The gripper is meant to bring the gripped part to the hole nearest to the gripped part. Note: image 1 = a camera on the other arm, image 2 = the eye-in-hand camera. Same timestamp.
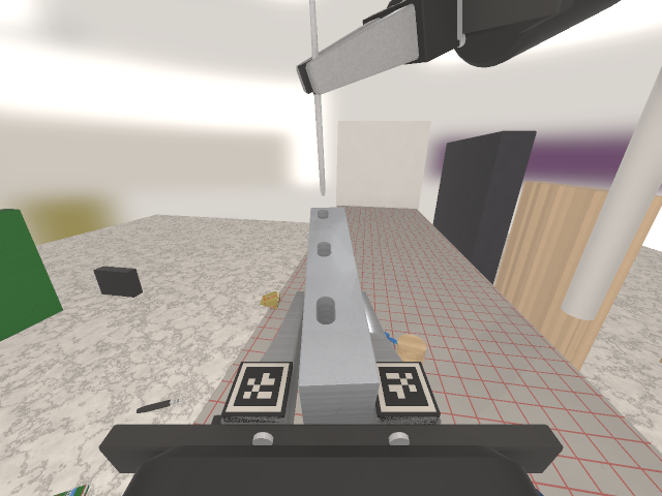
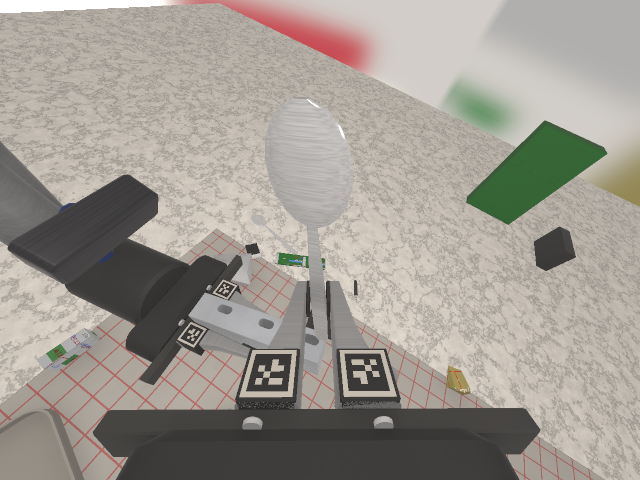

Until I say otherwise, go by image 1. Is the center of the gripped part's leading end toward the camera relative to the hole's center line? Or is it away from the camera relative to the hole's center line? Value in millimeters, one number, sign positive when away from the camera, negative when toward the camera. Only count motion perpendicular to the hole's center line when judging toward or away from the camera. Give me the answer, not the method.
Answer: +8.1

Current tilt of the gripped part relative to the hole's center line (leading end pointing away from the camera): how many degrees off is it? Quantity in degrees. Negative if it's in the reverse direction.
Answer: +3

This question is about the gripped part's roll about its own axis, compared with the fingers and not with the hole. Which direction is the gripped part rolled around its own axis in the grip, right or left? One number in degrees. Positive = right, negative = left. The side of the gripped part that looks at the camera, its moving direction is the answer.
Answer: -18

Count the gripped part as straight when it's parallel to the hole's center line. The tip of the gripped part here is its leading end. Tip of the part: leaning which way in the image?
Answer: Right

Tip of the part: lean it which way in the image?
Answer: Left

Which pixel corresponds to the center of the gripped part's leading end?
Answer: (323, 194)

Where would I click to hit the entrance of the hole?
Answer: (323, 214)

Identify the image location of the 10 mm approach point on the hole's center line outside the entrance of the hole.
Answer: (322, 197)

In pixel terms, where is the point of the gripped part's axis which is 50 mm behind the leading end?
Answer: (317, 93)

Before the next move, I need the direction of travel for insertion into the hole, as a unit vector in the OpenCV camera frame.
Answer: [0.00, 0.83, 0.56]

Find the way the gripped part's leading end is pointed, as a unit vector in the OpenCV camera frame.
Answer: [0.03, 0.79, 0.61]

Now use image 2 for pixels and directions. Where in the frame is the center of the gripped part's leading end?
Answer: (321, 339)

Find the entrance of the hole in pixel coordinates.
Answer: (311, 339)

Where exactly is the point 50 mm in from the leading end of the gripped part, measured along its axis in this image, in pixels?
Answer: (318, 301)

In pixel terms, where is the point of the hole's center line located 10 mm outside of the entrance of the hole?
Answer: (310, 334)

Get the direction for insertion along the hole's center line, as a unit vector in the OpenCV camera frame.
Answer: [-0.01, 0.66, 0.75]

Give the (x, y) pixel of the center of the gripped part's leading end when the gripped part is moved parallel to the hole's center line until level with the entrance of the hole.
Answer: (321, 343)

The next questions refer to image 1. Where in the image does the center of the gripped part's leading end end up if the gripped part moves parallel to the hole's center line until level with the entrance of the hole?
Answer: (323, 208)
